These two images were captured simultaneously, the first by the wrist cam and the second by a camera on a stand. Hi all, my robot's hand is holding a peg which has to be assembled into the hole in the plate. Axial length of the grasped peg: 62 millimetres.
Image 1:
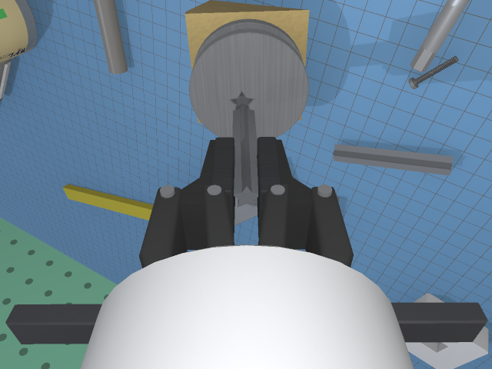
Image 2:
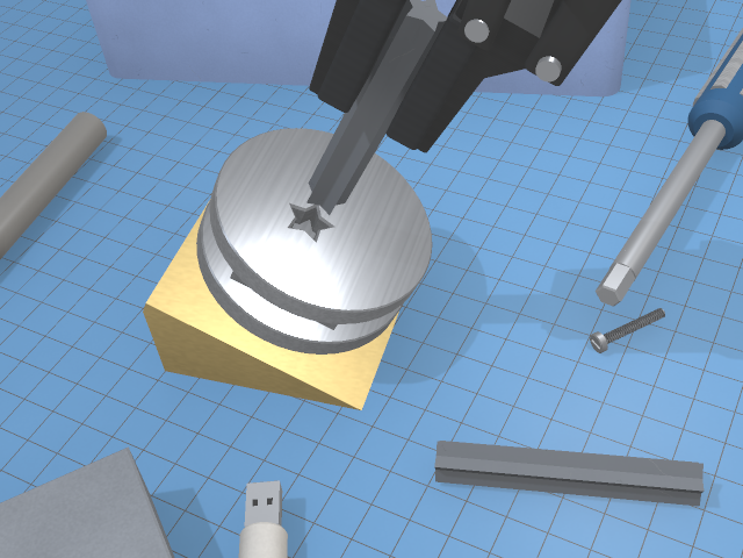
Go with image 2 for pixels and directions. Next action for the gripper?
Move the peg 0.7 mm to the left. Then push it straight in.

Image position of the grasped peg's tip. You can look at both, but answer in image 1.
(243, 113)

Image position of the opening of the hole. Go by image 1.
(242, 103)

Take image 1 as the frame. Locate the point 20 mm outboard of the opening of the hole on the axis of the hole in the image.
(242, 123)

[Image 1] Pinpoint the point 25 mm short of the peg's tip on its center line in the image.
(244, 141)

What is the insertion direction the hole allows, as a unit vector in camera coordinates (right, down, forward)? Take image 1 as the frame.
[0.00, -0.63, 0.78]

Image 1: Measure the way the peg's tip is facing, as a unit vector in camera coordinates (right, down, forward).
[-0.02, -0.64, 0.77]

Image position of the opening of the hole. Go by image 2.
(309, 220)

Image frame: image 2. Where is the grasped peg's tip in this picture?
(324, 197)

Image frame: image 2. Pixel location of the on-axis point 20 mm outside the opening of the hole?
(334, 171)

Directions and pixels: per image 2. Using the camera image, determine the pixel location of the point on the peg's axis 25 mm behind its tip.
(360, 132)

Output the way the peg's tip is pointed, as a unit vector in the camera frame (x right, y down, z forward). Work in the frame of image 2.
[-0.37, 0.54, 0.76]

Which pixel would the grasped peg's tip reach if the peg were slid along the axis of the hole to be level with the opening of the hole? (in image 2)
(311, 222)

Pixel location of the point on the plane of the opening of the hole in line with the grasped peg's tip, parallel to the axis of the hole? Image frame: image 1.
(243, 103)
